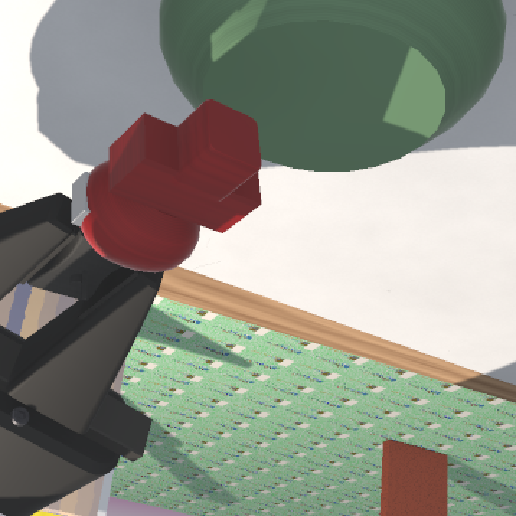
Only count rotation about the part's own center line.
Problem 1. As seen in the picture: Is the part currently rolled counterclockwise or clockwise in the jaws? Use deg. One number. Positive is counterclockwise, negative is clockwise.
17

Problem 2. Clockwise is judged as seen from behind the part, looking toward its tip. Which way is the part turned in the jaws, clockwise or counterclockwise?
clockwise

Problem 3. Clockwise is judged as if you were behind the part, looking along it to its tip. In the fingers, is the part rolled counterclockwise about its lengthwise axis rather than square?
no

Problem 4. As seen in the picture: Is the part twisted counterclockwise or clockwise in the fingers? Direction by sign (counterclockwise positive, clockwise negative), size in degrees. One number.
17
